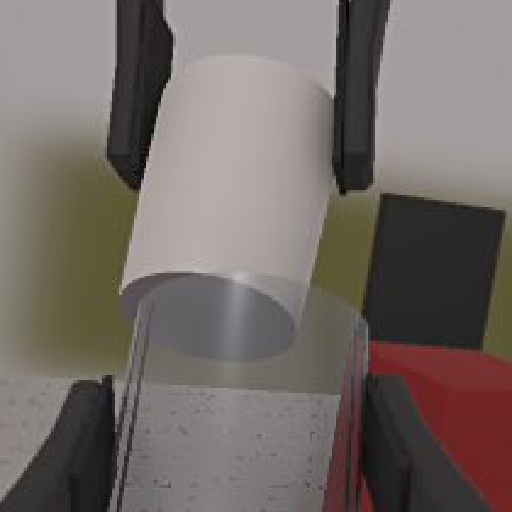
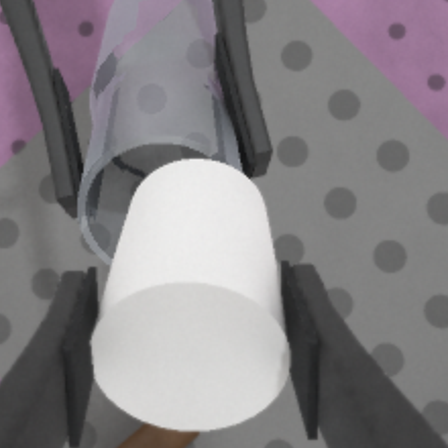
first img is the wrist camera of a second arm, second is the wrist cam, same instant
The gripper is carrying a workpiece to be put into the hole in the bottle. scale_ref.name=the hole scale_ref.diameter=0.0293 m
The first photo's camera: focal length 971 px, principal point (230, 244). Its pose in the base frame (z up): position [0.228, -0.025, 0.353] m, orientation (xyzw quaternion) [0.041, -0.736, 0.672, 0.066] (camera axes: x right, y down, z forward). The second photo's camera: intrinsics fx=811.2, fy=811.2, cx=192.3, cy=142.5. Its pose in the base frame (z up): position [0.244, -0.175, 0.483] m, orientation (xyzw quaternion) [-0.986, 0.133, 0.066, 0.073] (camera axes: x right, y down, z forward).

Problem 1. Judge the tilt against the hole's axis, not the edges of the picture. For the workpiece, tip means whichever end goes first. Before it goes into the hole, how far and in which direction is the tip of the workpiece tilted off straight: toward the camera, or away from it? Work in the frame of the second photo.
3° toward the camera
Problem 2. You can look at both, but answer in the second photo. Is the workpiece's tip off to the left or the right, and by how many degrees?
The right, 3°
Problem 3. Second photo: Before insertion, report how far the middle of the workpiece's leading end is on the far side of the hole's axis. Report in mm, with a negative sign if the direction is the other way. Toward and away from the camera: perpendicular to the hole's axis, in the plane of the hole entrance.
+0.7
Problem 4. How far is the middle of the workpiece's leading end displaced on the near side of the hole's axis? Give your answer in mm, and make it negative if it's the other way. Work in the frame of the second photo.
-0.7
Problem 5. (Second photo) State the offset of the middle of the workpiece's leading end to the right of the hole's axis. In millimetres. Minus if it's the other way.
+6.8
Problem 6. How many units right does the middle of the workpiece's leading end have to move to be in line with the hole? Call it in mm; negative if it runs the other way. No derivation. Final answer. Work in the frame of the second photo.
-6.8
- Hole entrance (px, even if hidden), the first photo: (252, 327)
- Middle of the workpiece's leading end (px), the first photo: (207, 320)
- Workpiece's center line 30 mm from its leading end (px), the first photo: (243, 157)
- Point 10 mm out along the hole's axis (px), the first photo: (258, 265)
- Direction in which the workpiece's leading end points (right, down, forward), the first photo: [-0.18, 0.83, -0.53]
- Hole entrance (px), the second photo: (162, 211)
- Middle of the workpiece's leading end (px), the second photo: (197, 217)
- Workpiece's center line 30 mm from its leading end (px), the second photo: (191, 325)
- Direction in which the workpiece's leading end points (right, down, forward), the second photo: [0.04, -0.49, 0.87]
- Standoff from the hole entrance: 1.3 mm
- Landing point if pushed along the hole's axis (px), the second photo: (197, 214)
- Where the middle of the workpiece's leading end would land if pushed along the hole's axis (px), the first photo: (206, 328)
